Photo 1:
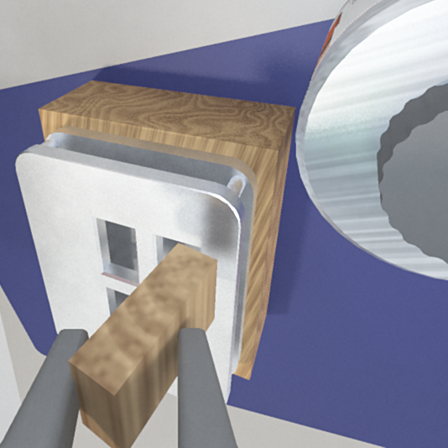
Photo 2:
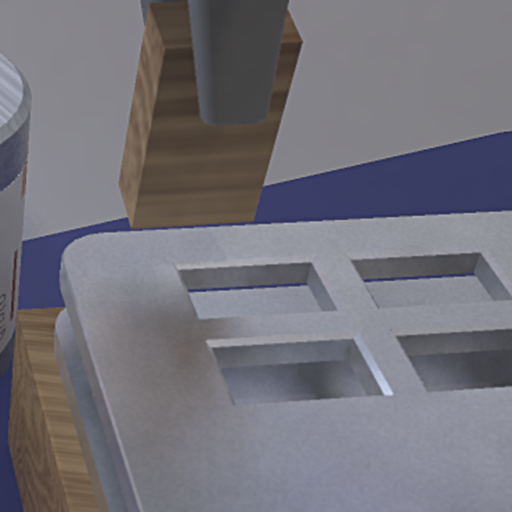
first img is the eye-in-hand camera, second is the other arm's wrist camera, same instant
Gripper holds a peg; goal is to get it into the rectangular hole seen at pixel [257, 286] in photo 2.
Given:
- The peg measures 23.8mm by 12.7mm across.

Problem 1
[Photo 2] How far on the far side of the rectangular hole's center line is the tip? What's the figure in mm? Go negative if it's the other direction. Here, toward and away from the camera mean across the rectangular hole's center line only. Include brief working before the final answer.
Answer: Photo 2: tip at (185, 202), rectangular hole at (257, 286)
Photo 1: tip at (196, 281), rectangular hole at (176, 272)
Let g be the gap along the axis, d the offset away from photo 2's camera, and s the offset to the right in photo 2
s ≈ -16.5 mm
In photo 2 it looks 13.3 mm out along the axis: 0.81 g + 0.58 d + 0.02 s = 13.3
In photo 1 it looks 6.4 mm across the axis (right is positive): 1.0 d - 0.01 s = 6.4
Solving: g = 12.4 mm, d = 6.2 mm
Answer: +6.2

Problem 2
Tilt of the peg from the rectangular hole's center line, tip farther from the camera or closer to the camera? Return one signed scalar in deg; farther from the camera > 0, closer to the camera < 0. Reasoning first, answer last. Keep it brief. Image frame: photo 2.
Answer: If it were straight, the peg would be seen about 57° from end-on
It's seen about 48° from end-on
Its back end leans 57 - 48 = 9° closer to the camera, so its tip points farther from the camera
Answer: +9

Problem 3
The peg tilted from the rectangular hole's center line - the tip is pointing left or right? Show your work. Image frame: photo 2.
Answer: Tip at (185, 202)
10 mm back along its center line: (193, 163)
If it were straight, that would be at (191, 158)
The difference has a component of 2.8 px right
At about 5.36 px/mm, that's 2.8 / 5.36 = 0.5 mm
Its back end leans asin(0.5 / 10) = 3° that way, so its tip points left
Answer: Left
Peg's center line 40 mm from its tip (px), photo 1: (104, 401)
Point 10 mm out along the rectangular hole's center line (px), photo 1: (164, 293)
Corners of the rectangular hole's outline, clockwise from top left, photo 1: (154, 236), (198, 249), (197, 306), (157, 292)
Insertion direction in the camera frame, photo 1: [0.40, -0.44, 0.80]
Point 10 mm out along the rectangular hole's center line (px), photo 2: (266, 243)
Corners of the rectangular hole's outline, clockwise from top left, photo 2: (179, 265), (312, 257), (339, 307), (200, 315)
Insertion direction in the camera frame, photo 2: [-0.02, 0.78, 0.63]
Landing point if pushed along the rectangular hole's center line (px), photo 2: (177, 253)
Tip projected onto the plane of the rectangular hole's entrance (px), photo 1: (210, 253)

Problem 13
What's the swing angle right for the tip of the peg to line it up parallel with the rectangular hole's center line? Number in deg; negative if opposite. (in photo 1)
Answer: -10

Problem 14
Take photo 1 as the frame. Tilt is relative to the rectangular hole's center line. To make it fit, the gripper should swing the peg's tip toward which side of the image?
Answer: Left

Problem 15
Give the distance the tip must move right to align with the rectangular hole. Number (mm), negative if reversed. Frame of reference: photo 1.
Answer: -6.9
